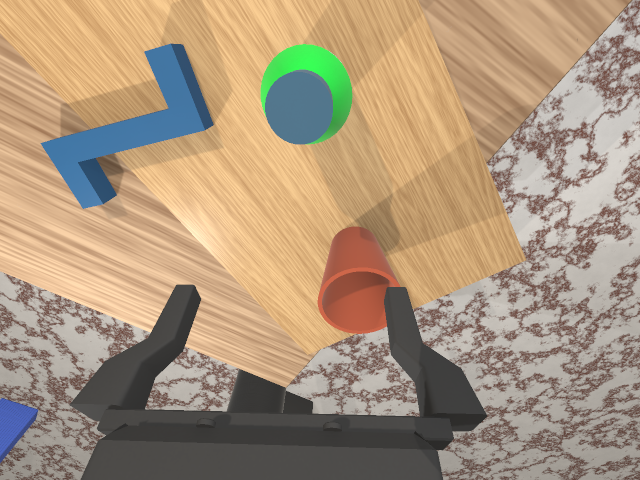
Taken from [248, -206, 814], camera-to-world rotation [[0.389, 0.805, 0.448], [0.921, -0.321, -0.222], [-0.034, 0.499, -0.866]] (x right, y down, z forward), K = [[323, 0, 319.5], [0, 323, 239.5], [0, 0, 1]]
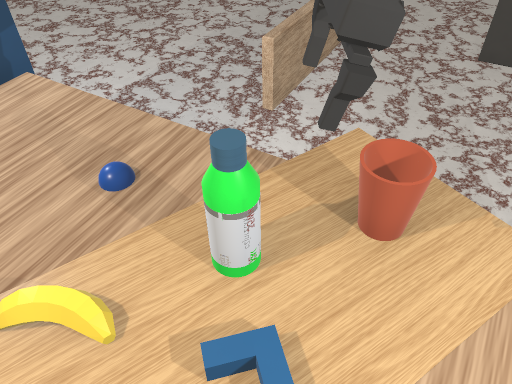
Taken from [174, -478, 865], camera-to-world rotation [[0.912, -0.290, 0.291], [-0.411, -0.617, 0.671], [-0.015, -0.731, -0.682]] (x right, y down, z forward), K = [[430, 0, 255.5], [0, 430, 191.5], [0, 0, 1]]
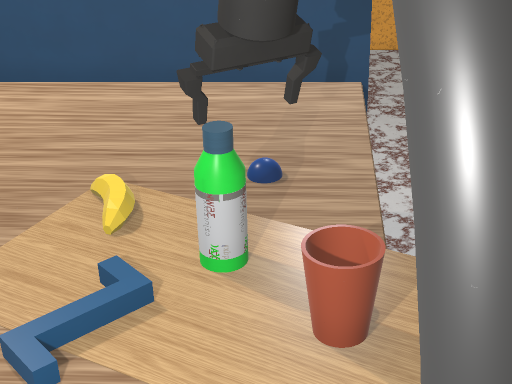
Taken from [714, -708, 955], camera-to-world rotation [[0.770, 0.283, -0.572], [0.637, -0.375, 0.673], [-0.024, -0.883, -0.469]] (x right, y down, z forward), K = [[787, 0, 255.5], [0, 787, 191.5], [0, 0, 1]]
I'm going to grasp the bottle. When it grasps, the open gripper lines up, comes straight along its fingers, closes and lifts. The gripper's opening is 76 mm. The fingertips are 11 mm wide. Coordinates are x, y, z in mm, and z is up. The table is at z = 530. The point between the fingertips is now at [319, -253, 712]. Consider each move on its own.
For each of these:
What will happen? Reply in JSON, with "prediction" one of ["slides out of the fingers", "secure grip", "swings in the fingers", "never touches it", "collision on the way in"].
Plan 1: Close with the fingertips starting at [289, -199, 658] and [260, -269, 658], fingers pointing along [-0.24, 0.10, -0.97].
{"prediction": "slides out of the fingers"}
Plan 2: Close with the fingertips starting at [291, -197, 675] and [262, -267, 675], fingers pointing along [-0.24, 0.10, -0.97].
{"prediction": "never touches it"}
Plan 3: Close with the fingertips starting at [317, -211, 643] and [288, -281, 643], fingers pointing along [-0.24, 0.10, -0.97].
{"prediction": "never touches it"}
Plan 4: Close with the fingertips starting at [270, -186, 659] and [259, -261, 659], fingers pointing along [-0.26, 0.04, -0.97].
{"prediction": "secure grip"}
